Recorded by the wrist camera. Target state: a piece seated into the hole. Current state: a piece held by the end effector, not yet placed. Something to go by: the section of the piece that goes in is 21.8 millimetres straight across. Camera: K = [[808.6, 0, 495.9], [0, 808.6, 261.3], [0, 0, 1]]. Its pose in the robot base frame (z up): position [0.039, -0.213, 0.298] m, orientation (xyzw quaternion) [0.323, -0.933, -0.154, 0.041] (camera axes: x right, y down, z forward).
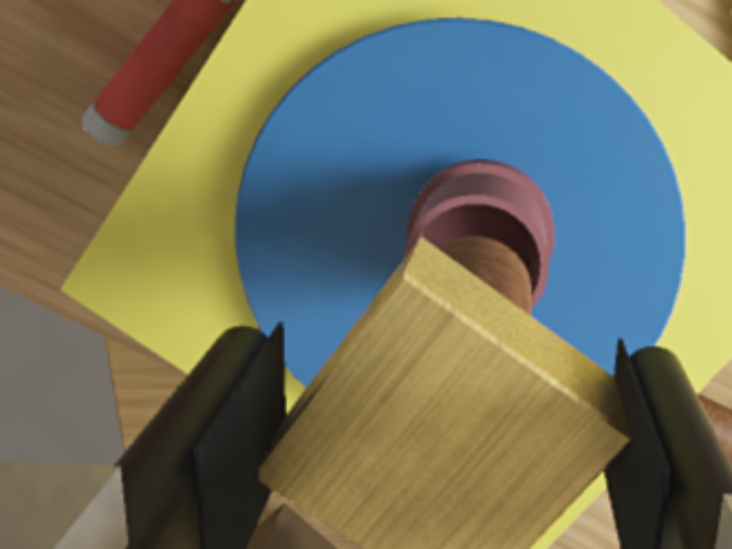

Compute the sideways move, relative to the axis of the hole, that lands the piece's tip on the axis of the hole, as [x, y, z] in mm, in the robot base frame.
[1.0, -1.6, 0.0]
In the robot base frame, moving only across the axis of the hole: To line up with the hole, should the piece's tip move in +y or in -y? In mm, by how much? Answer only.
1.6 mm -y
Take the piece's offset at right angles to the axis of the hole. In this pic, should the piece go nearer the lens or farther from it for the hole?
Nearer
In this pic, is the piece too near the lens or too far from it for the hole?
Too far
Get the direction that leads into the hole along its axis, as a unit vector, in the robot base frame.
[0.00, 0.00, -1.00]
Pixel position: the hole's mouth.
(476, 265)
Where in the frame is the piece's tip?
(473, 292)
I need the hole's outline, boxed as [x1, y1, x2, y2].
[412, 203, 540, 325]
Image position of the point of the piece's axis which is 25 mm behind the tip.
(461, 347)
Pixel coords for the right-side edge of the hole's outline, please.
(539, 275)
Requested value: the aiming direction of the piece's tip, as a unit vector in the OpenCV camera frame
[0.05, -0.31, 0.95]
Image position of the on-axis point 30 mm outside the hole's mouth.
(467, 325)
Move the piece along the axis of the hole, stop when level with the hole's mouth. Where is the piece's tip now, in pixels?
(475, 274)
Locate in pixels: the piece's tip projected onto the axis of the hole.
(474, 282)
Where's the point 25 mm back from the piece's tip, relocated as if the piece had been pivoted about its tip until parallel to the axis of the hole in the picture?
(465, 347)
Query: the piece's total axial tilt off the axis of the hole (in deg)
1
